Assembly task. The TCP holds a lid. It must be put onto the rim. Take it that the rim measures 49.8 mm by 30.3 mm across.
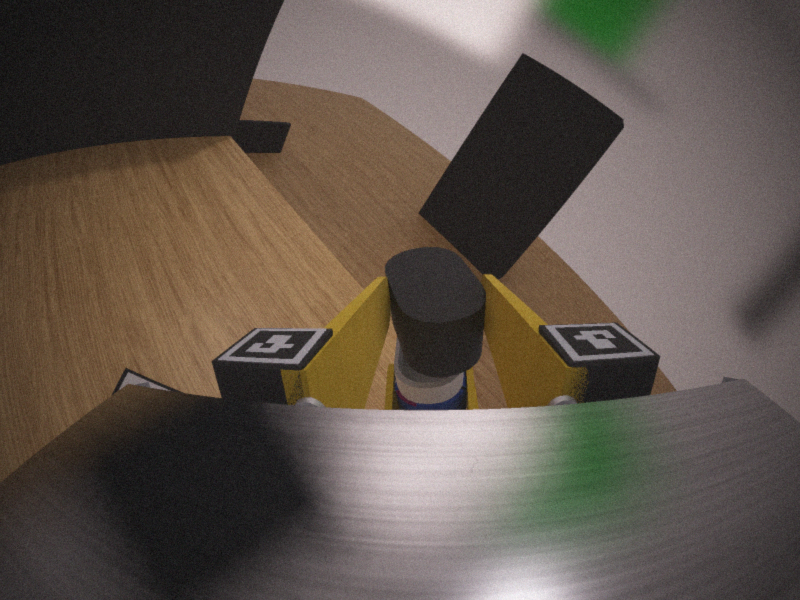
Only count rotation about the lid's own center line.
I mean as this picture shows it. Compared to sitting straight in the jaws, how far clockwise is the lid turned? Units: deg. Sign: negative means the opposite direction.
-17.8
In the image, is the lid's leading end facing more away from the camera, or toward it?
away
